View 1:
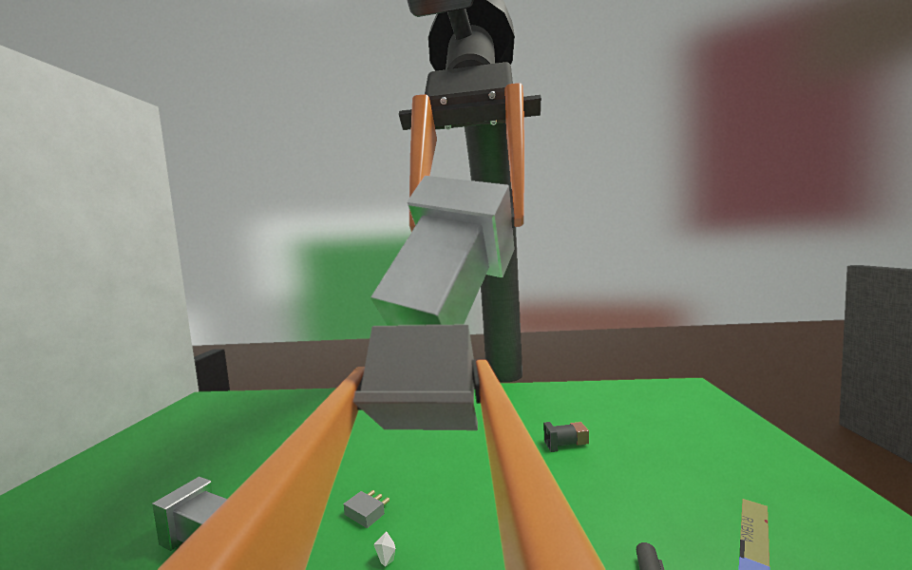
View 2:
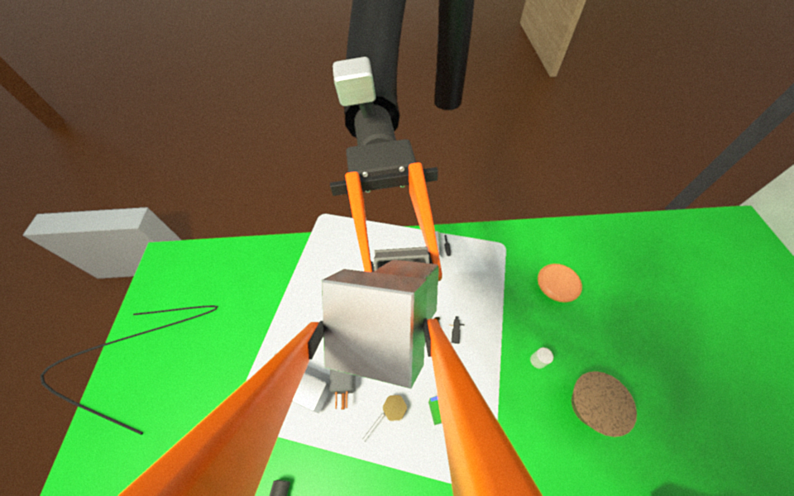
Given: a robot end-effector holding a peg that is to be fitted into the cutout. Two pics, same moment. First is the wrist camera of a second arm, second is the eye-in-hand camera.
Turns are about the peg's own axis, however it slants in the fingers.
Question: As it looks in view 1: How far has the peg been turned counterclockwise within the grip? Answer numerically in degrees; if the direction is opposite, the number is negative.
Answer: 3

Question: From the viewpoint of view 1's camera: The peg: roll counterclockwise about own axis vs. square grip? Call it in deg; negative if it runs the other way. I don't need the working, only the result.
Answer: 3

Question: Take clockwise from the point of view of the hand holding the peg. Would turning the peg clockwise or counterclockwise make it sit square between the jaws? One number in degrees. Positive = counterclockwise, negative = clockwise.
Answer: 3
